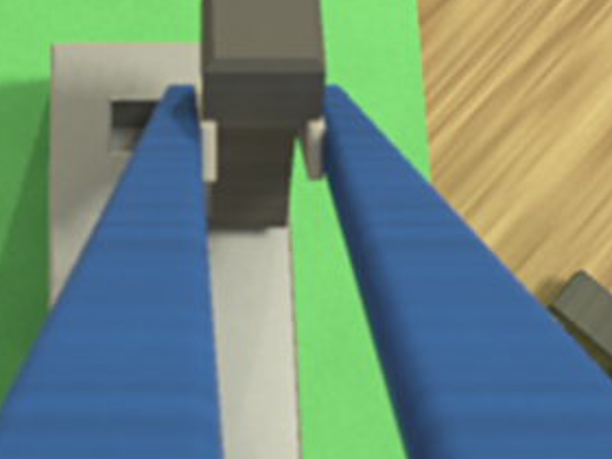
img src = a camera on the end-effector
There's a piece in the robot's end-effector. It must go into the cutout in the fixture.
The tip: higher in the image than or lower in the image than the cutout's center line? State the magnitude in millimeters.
lower, 10.2 mm
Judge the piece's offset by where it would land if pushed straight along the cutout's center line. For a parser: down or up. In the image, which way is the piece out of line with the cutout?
down
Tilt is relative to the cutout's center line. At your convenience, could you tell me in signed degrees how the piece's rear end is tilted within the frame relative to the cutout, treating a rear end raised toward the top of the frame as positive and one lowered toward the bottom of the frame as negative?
+20°
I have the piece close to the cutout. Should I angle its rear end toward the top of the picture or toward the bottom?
Bottom
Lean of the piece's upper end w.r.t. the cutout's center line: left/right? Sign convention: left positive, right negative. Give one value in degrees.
2
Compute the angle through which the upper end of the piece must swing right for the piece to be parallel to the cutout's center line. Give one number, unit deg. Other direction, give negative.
2
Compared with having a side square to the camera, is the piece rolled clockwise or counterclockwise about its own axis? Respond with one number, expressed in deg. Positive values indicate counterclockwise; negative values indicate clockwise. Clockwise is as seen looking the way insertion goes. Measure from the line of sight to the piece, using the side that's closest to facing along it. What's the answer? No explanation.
6
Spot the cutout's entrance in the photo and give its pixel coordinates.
(152, 124)
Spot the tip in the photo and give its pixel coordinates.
(248, 209)
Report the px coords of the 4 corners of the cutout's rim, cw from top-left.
(111, 99), (192, 98), (193, 150), (111, 151)
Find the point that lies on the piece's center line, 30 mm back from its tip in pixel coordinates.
(260, 49)
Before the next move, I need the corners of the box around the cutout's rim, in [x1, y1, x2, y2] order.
[111, 98, 193, 151]
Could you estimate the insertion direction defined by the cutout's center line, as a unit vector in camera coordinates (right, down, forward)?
[-0.03, 0.35, 0.94]
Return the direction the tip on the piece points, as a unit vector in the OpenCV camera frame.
[0.01, 0.65, 0.76]
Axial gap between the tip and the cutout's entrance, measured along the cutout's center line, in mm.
Hard to tell from nearly end-on: about 0 to 17 mm. A look from the side would settle it.
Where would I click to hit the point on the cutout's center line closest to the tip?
(152, 120)
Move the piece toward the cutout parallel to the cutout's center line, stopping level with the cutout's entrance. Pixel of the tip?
(246, 213)
